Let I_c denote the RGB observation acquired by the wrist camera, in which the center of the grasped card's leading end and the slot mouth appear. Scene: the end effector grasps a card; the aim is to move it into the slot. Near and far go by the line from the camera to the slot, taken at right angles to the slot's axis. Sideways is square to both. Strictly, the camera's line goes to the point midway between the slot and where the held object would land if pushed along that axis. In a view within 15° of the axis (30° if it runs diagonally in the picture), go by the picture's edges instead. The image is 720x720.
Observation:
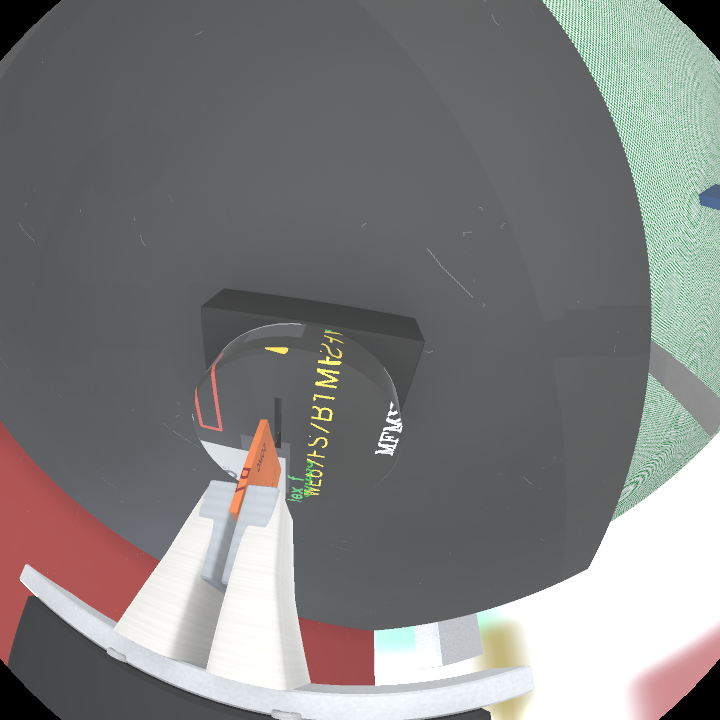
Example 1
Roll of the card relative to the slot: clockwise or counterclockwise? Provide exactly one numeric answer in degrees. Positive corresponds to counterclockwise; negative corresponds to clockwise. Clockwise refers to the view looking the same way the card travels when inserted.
11
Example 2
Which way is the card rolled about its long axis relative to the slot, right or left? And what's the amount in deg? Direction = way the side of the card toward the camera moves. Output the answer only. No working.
Left, 11°
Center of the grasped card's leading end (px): (271, 446)
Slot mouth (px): (277, 425)
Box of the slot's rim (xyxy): [274, 397, 281, 448]
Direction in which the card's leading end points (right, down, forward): [0.00, -0.51, 0.86]
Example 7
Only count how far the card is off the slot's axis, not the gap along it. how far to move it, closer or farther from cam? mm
closer, 1.1 mm
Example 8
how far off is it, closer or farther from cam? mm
farther, 1.1 mm
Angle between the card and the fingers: 0°
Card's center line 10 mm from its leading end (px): (264, 470)
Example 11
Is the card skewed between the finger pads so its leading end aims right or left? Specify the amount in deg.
0°
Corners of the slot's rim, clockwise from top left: (274, 397), (281, 398), (281, 448), (274, 447)
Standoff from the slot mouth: 8.9 mm
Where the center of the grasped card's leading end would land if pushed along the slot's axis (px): (277, 427)
